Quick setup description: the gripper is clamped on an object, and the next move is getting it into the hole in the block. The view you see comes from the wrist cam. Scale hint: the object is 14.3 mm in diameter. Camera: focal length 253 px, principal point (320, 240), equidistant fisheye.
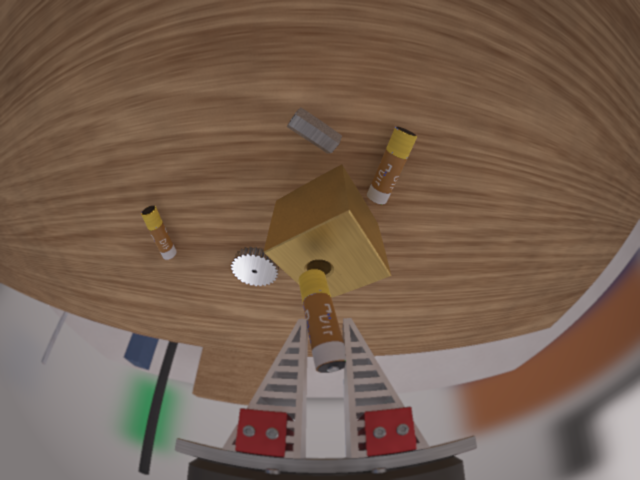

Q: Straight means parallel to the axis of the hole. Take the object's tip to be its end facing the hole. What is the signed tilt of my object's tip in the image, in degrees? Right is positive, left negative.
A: -11°

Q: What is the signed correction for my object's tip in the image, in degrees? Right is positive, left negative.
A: 11°

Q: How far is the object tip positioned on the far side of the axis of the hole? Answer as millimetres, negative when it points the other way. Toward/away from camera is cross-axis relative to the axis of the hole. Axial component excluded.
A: -7.4

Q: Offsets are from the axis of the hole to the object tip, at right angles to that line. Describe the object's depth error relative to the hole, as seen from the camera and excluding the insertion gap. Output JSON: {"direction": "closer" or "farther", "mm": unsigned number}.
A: {"direction": "closer", "mm": 7.4}

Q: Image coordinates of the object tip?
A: (311, 278)

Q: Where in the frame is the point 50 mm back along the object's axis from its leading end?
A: (332, 367)

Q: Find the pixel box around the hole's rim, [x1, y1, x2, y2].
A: [306, 261, 331, 277]

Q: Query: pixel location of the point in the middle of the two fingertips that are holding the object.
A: (325, 323)

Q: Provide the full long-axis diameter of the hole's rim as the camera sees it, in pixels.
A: 25 px

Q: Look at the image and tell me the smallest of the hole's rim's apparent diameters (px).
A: 17 px

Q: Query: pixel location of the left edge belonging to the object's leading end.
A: (298, 279)

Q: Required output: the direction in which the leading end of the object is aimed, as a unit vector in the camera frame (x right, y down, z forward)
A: [-0.19, -0.65, 0.74]

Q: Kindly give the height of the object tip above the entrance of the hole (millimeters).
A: 12.5 mm

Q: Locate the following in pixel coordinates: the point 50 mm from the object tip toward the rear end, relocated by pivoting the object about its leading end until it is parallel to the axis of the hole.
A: (309, 370)

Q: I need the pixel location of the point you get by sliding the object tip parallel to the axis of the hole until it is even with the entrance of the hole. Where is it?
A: (312, 260)

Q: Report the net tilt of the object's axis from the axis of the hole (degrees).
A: 11°
